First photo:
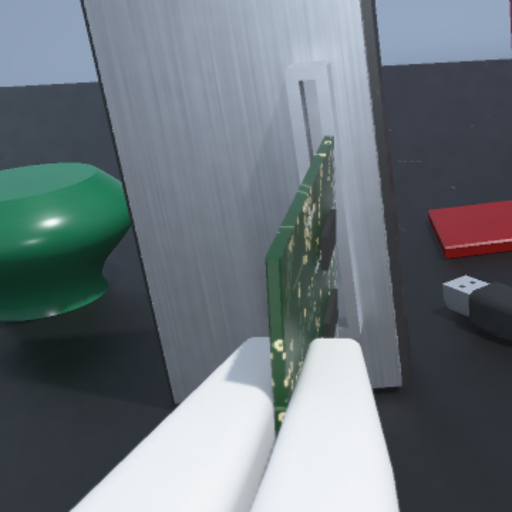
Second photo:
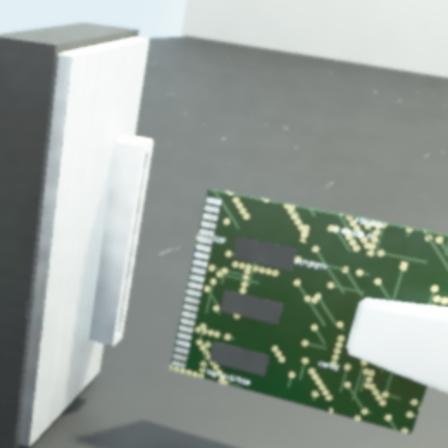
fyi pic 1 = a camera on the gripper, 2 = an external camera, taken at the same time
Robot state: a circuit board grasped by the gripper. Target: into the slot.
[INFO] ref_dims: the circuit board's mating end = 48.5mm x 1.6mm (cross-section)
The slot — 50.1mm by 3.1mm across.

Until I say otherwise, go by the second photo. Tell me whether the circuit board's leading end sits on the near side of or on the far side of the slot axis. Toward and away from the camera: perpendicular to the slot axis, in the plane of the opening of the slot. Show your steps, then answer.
The second photo: leading end at [188, 282], slot at [131, 247]
The first photo: leading end at [332, 270], slot at [324, 211]
Let g be the gap along the axis, d the offset away from the second photo's camera, and s the offset downward in the second photo
s ≈ 5.4 mm
In the second photo it looks 16.2 mm out along the axis: 0.97 g + 0.26 d = 16.2
In the first photo it looks 4.8 mm across the axis (right is positive): 0.99 d + 0.12 s = 4.8
Solving: g = 15.6 mm, d = 4.2 mm
So: Far side
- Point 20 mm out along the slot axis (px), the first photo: [313, 244]
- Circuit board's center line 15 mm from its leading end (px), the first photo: [324, 302]
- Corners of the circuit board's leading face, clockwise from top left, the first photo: [324, 138], [334, 138], [339, 387], [331, 387]
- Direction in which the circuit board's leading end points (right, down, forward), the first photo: [0.00, -0.39, 0.92]
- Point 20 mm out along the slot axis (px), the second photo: [206, 264]
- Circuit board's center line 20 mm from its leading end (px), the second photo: [264, 300]
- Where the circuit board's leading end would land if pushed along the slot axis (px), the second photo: [130, 268]
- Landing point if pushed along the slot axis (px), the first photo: [339, 242]
